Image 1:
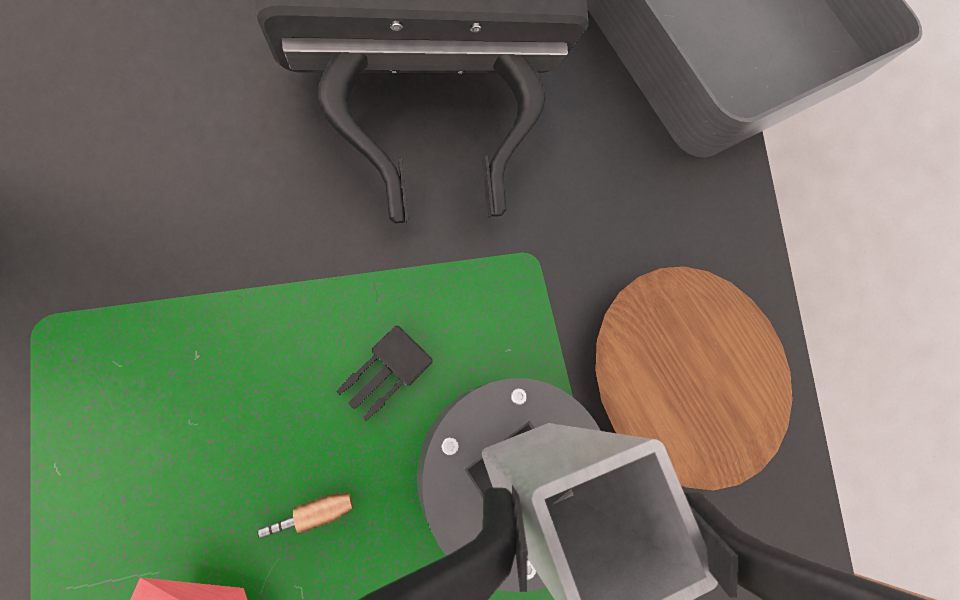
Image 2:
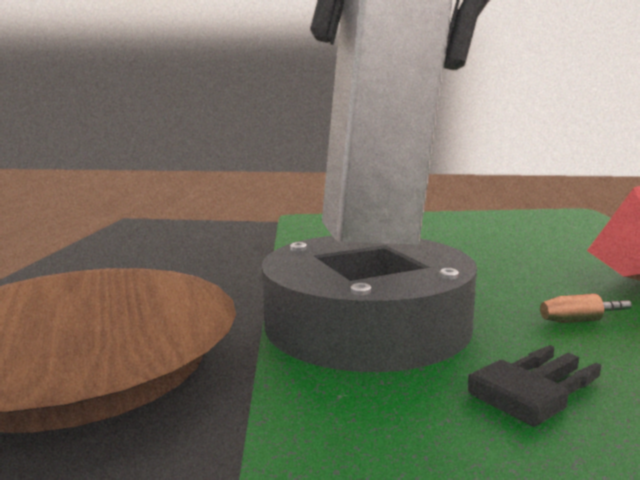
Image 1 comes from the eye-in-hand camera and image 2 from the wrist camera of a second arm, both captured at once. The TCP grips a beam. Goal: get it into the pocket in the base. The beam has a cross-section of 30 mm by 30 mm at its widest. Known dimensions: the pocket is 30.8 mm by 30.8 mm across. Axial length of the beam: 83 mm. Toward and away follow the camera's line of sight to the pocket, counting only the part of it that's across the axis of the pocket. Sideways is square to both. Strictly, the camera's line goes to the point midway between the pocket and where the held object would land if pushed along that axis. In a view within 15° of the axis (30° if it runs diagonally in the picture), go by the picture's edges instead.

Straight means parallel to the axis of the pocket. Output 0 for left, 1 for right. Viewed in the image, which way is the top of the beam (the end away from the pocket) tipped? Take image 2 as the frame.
1
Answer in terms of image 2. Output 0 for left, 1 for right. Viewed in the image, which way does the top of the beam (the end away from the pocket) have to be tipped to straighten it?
0
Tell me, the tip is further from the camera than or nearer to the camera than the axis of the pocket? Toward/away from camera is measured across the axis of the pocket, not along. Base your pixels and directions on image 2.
nearer
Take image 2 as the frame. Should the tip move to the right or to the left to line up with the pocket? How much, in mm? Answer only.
right, 1 mm
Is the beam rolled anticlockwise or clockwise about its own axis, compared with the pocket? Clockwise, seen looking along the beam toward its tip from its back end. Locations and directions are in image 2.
clockwise
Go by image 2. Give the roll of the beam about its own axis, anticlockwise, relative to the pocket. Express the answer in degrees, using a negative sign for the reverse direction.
-13.8
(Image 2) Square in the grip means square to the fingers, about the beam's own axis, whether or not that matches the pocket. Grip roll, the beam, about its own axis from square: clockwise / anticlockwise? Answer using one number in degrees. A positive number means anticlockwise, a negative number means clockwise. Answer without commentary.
21.3
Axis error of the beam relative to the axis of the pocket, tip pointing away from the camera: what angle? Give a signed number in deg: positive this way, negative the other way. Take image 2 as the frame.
-1.3
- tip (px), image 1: (531, 474)
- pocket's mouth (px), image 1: (520, 479)
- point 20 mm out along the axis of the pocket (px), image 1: (537, 486)
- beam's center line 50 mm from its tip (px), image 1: (573, 503)
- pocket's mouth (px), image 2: (369, 261)
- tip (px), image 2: (368, 231)
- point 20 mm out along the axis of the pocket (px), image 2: (370, 209)
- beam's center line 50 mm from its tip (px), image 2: (384, 91)
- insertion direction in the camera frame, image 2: [0.01, 0.96, 0.27]
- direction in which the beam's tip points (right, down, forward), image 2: [-0.09, 0.96, 0.26]
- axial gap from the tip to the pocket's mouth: 12 mm
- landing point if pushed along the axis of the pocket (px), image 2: (368, 263)
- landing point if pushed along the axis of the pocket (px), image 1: (521, 471)
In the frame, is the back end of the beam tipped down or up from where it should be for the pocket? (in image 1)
down
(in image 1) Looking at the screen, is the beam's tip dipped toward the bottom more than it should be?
No
